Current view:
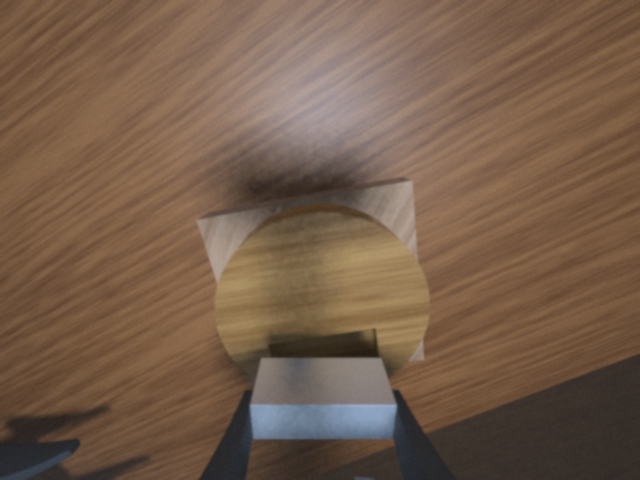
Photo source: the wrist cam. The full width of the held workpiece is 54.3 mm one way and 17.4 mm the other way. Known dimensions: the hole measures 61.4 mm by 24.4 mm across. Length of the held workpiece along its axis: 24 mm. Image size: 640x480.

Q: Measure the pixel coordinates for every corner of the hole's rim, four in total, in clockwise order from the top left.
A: [267, 344], [375, 328], [380, 362], [277, 378]
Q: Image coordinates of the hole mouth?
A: [324, 353]
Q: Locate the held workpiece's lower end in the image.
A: [320, 373]
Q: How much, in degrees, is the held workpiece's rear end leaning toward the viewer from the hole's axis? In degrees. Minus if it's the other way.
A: 0
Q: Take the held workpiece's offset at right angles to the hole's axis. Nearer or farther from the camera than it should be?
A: nearer
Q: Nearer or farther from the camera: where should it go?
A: farther
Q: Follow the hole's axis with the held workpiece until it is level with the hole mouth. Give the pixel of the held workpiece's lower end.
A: [319, 335]
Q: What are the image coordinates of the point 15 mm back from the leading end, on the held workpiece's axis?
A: [322, 401]
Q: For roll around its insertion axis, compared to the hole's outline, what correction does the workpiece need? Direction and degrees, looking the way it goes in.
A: Counterclockwise 10°
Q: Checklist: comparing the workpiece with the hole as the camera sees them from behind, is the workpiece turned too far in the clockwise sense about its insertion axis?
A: Yes
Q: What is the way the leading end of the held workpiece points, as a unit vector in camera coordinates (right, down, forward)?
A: [0.00, -0.32, 0.95]
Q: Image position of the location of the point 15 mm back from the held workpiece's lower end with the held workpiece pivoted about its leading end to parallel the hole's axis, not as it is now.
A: [322, 401]
